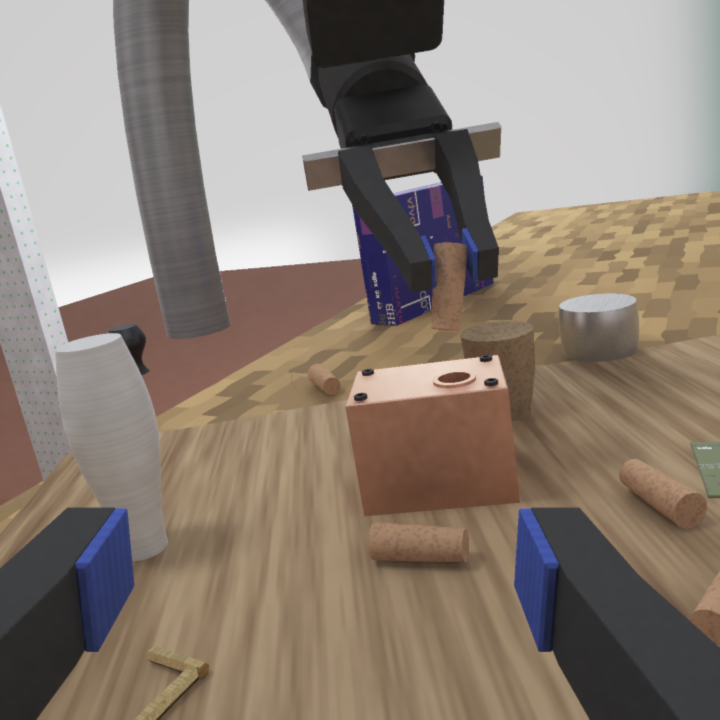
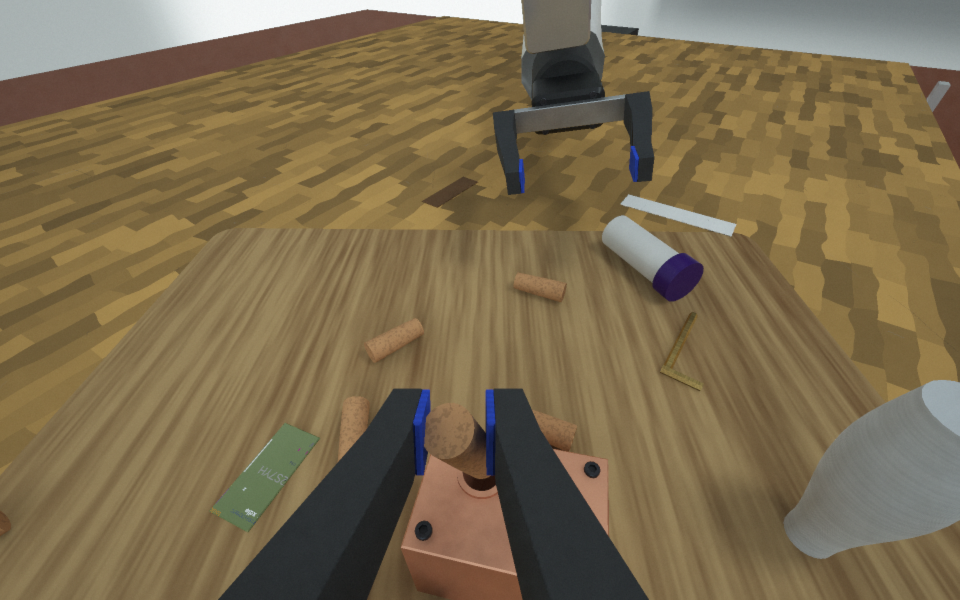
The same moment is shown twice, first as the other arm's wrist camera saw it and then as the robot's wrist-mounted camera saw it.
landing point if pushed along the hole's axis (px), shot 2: (481, 486)
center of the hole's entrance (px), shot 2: (481, 471)
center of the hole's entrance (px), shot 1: (454, 377)
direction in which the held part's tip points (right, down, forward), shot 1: [-0.06, 1.00, 0.00]

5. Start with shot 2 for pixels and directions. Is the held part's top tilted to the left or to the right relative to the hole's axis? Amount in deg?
left, 14°

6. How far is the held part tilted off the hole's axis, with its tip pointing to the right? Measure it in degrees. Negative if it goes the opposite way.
+14

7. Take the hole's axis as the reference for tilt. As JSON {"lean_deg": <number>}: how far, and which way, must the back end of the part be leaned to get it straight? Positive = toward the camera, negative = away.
{"lean_deg": -15}
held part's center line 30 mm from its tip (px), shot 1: (450, 251)
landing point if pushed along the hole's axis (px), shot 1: (451, 373)

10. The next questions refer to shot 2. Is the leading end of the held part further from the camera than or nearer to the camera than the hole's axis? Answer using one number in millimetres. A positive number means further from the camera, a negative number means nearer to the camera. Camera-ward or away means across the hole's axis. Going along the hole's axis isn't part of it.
-5

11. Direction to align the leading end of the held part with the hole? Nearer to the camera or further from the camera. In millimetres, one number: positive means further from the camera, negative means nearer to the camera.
+5
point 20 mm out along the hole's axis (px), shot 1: (447, 327)
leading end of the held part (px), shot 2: (481, 459)
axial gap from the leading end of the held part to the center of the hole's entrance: 18 mm
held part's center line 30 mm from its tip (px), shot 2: (450, 432)
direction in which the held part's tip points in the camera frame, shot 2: [0.25, 0.52, 0.82]
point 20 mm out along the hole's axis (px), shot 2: (481, 440)
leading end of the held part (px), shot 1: (445, 329)

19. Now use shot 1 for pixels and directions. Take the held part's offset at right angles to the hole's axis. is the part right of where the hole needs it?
no
